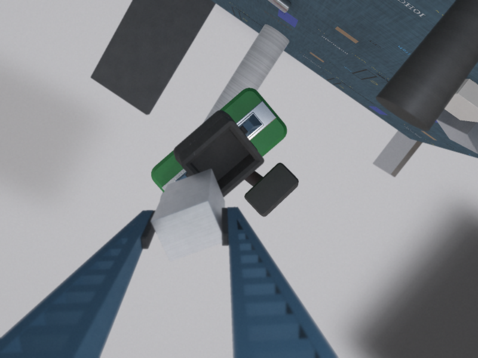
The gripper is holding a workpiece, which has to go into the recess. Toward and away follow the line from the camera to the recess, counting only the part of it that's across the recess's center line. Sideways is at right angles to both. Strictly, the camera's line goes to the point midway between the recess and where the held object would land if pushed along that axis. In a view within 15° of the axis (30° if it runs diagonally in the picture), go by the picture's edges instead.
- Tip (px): [196, 192]
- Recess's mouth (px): [223, 162]
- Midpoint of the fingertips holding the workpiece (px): [190, 213]
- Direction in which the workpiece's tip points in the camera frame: [-0.04, -0.28, 0.96]
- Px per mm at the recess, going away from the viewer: 2.0
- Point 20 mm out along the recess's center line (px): [233, 175]
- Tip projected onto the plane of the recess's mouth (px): [193, 186]
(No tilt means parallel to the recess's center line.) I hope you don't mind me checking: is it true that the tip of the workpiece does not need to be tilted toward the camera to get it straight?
No
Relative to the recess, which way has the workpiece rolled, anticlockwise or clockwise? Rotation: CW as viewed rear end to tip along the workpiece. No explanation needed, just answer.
Clockwise
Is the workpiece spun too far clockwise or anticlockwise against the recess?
clockwise
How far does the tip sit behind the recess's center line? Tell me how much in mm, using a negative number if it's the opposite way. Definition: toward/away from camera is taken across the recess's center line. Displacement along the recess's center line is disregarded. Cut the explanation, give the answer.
2.8
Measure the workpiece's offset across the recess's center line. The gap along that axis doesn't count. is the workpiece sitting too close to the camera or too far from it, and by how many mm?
too far from the camera, 2.8 mm
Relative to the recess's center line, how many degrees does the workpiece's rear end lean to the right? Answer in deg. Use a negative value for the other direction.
-9.4
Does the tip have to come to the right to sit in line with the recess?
Yes
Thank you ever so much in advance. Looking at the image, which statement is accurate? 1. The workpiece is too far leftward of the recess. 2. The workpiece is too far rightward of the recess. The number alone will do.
1
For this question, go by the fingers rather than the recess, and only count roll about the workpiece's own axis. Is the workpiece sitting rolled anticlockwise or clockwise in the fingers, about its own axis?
Anticlockwise
